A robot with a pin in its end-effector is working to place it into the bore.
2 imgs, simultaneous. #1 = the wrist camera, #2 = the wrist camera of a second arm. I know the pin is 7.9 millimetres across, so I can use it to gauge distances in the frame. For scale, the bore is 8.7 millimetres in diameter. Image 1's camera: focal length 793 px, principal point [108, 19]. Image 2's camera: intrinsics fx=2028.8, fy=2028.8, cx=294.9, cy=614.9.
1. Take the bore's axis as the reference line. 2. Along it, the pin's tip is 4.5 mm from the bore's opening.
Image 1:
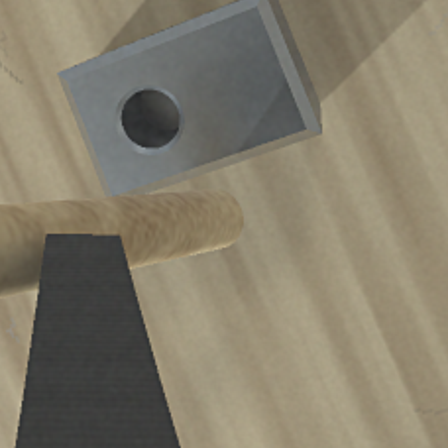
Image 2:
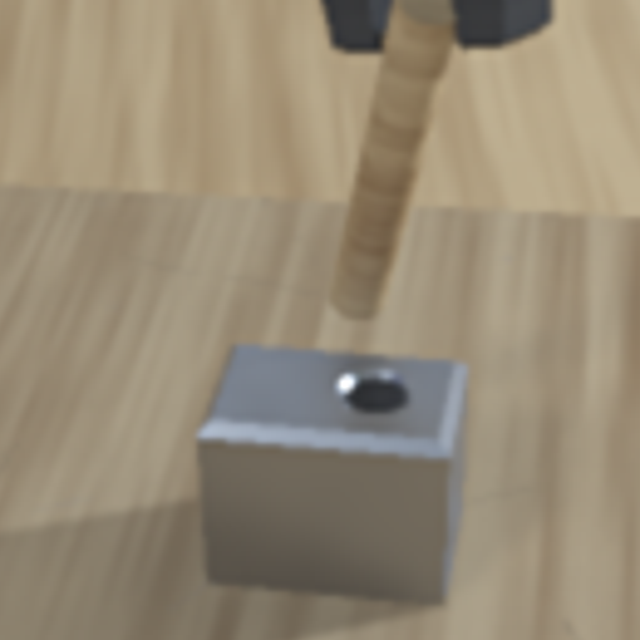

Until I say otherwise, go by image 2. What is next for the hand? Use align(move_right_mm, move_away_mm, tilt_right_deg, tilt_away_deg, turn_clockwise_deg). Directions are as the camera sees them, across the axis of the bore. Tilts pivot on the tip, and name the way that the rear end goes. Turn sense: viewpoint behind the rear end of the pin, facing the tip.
align(2.5, -15.8, -9, 20, 0)
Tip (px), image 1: [216, 218]
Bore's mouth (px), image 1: [149, 120]
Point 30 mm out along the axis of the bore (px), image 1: [93, 172]
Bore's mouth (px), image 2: [376, 391]
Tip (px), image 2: [357, 298]
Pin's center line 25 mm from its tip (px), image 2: [387, 173]
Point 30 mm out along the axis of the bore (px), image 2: [377, 187]
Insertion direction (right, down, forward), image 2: [0.02, 0.76, 0.65]
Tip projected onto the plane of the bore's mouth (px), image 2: [357, 326]
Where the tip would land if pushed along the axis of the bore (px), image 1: [220, 208]
